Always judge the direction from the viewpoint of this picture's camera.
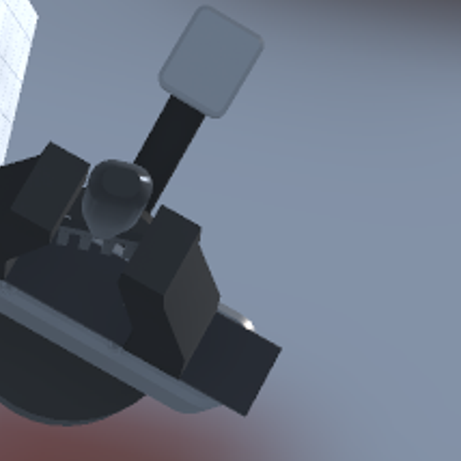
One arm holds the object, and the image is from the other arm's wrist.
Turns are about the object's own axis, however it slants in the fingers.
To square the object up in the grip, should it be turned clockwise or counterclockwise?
Clockwise

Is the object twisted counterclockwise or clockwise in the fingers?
Counterclockwise

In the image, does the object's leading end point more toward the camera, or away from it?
Toward
